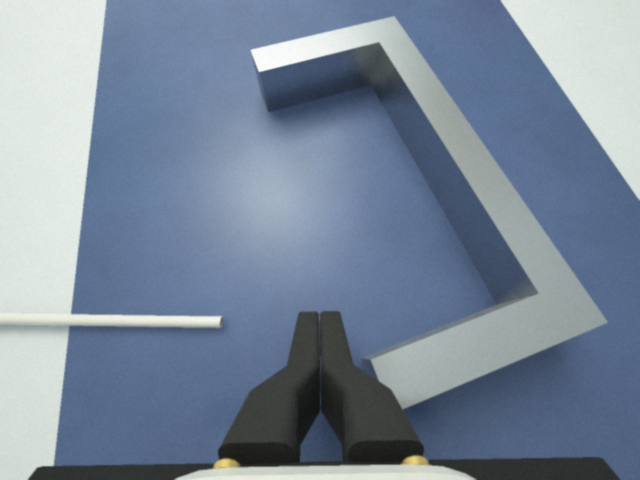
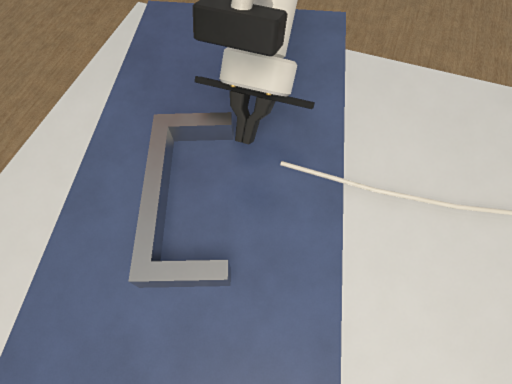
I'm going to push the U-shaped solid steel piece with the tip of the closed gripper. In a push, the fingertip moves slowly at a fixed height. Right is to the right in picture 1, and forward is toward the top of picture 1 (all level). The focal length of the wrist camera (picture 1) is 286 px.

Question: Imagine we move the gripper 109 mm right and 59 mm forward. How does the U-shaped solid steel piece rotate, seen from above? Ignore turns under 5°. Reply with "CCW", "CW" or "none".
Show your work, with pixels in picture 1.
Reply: The push goes from (319, 335) to (568, 192).
In picture 1, it goes mostly right.
The center of mass is at (415, 167). Projected to the push's height, it's at (417, 163).
The push's line passes below the center of mass.
Pushing right, below the center of mass, turns it counterclockwise.
Answer: CCW
